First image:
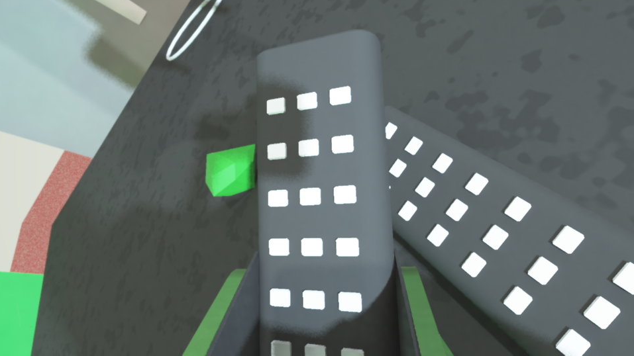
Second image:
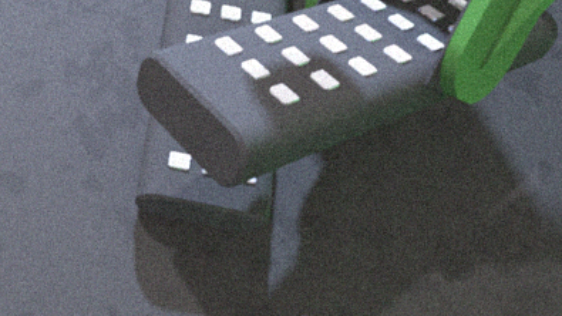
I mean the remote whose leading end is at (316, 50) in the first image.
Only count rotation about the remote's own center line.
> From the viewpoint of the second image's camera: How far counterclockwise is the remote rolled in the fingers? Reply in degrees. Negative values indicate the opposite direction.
-15
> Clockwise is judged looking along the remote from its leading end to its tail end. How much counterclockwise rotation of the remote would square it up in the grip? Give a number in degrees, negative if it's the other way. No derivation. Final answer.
15
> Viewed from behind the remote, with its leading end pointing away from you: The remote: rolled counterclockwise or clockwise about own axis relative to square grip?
Counterclockwise
